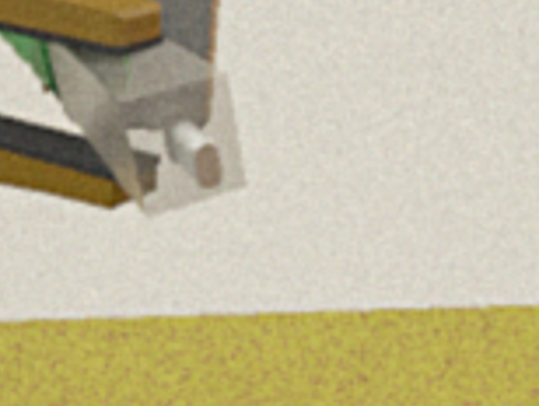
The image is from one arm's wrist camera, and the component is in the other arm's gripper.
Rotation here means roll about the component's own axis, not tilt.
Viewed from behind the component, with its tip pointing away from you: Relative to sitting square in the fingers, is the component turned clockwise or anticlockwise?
Clockwise

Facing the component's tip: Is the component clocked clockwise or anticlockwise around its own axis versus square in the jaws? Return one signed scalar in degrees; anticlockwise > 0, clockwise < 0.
12.6

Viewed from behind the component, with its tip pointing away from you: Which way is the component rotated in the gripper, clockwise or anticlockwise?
Clockwise
